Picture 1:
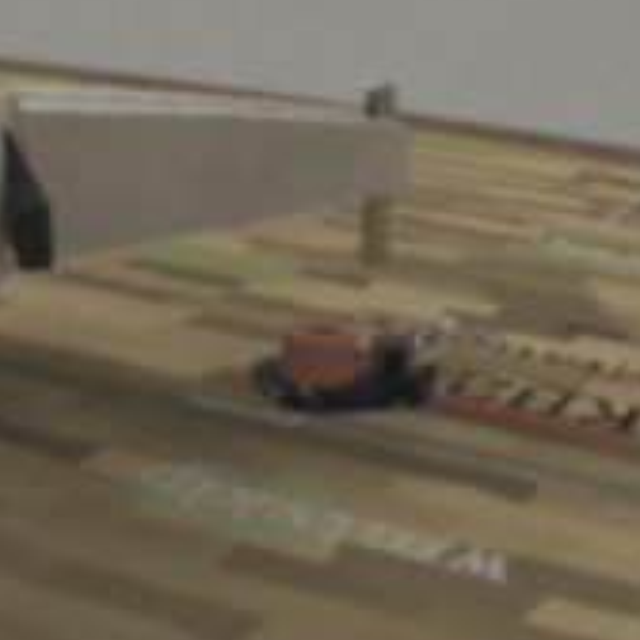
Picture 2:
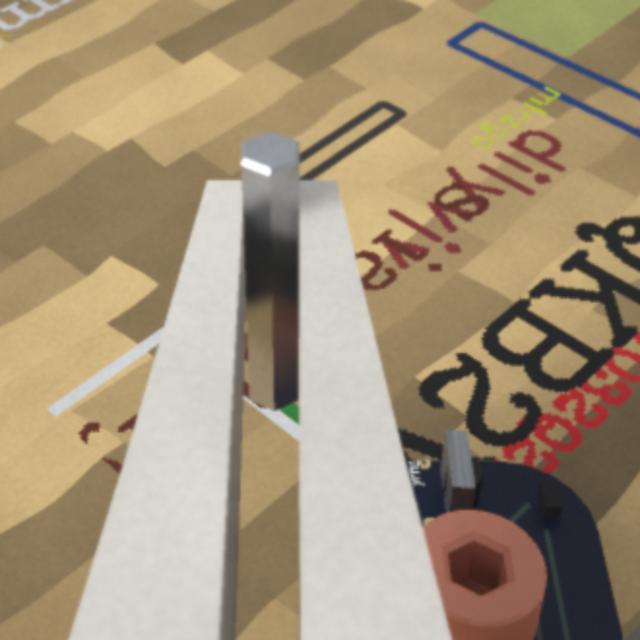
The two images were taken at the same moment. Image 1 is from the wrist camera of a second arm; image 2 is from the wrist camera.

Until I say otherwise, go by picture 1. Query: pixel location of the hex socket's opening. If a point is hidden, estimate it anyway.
(320, 329)
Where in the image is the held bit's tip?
(375, 265)
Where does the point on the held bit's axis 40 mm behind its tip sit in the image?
(380, 88)
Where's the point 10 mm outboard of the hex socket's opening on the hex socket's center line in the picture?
(323, 283)
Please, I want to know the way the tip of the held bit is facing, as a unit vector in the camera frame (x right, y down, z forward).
[-0.01, 0.95, 0.32]
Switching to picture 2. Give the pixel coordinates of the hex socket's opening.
(478, 564)
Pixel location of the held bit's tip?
(274, 390)
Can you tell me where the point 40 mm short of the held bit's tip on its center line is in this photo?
(270, 156)
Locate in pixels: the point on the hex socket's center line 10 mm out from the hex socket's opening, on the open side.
(486, 512)
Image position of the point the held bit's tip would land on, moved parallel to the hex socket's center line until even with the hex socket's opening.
(274, 425)
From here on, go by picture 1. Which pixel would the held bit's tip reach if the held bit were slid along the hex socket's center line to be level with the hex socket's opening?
(373, 294)
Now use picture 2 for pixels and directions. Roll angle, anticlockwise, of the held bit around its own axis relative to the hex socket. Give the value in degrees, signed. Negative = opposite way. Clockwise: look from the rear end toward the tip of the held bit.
-1
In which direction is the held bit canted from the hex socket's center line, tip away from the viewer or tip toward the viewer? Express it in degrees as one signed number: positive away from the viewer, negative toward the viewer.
3
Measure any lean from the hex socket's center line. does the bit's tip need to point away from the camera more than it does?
no
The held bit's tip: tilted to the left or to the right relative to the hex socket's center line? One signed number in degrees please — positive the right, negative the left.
0
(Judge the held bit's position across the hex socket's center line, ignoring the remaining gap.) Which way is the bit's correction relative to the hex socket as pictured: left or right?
Right
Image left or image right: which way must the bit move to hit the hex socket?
Image right
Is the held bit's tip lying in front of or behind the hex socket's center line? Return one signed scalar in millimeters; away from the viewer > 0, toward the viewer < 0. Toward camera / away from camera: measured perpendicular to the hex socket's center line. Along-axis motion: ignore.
17.4
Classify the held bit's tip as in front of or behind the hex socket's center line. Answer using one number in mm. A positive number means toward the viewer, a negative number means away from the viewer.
-17.4
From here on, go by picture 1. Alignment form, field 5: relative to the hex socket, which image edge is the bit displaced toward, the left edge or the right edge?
Right edge
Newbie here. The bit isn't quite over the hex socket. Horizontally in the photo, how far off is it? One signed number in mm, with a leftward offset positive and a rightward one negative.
-10.8 mm
